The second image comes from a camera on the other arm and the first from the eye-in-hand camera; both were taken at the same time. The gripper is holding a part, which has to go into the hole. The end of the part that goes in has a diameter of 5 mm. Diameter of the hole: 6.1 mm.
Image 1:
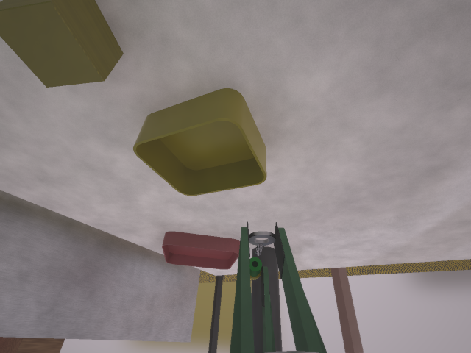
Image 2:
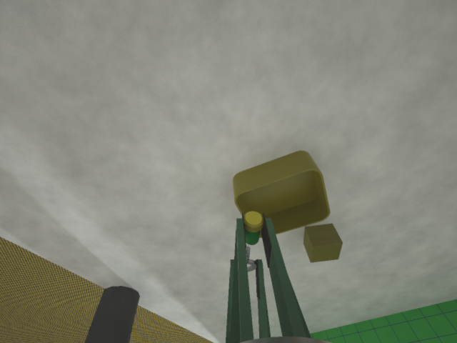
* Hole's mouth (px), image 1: [254, 264]
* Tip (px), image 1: [258, 253]
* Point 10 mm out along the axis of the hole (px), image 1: [255, 260]
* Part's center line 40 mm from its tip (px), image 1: [262, 235]
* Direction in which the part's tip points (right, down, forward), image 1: [0.00, 0.62, 0.79]
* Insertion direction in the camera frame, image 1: [0.00, 0.62, 0.79]
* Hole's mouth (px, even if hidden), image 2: [251, 238]
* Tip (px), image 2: [247, 248]
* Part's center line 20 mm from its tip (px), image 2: [246, 259]
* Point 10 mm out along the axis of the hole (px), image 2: [250, 244]
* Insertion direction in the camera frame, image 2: [0.00, -0.77, -0.63]
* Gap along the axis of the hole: 21.5 mm
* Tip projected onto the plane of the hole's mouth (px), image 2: [249, 235]
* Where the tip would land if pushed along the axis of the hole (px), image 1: [256, 260]
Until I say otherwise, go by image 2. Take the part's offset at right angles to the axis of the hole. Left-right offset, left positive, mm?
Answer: 2.2 mm
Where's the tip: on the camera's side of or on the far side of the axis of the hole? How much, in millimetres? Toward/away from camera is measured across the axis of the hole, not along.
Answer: Far side, 2.8 mm
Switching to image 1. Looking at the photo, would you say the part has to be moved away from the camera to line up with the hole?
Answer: No
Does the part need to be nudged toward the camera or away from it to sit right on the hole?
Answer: Toward it
